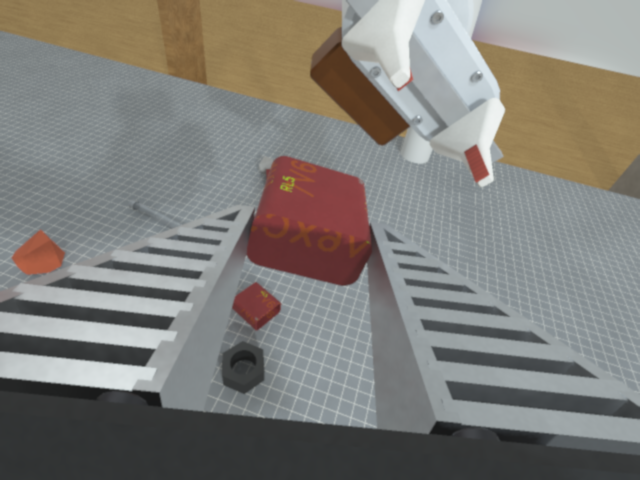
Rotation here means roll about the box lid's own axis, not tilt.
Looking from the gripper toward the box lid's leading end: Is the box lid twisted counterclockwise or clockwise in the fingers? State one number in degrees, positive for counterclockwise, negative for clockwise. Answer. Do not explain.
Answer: -9
